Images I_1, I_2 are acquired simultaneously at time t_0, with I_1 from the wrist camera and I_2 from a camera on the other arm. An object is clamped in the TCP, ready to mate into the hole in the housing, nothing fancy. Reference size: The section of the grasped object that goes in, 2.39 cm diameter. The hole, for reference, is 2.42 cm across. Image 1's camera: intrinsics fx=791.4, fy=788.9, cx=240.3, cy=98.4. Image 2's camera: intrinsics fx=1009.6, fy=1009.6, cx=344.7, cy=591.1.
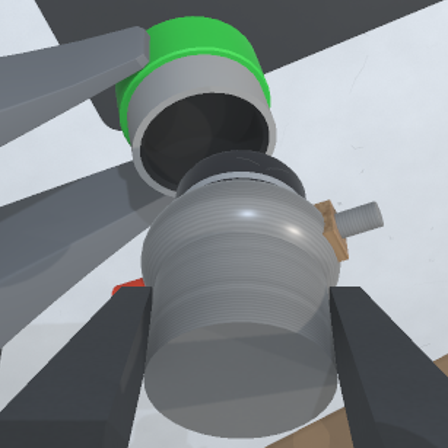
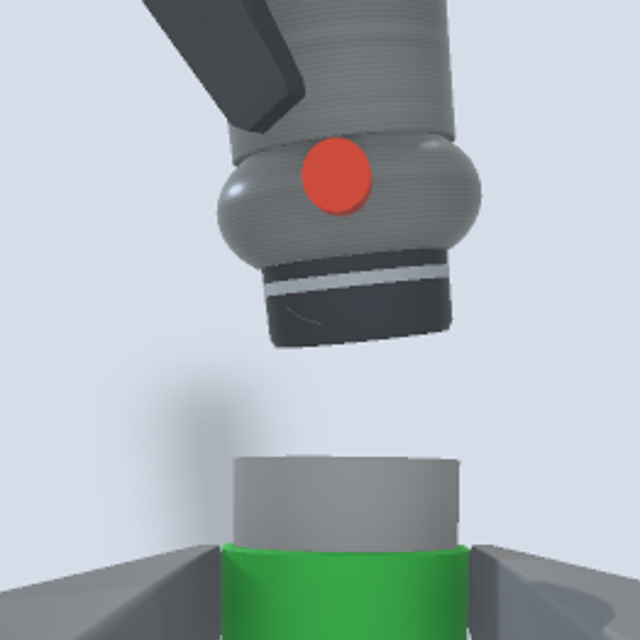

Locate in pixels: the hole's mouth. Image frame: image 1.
(205, 145)

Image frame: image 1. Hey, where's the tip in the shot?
(240, 197)

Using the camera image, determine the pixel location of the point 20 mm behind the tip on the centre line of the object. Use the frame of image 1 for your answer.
(240, 280)

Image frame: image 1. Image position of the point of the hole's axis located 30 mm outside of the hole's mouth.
(235, 257)

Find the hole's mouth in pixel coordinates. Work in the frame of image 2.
(346, 459)

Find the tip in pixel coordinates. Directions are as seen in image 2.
(361, 338)

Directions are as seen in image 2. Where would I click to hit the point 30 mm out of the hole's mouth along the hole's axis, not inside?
(348, 220)

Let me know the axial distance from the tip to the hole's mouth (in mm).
15.8

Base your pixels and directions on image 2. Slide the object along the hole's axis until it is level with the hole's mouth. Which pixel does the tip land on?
(360, 460)

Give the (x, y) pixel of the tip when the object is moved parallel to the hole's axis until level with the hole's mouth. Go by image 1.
(224, 143)

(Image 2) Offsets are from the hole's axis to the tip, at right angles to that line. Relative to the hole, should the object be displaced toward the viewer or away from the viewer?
Toward the viewer

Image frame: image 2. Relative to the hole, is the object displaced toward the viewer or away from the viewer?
Away from the viewer

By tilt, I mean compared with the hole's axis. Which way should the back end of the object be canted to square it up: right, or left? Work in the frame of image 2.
It should be canted right.

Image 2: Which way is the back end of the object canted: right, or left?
It's canted left.

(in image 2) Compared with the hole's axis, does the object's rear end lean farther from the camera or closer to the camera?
closer
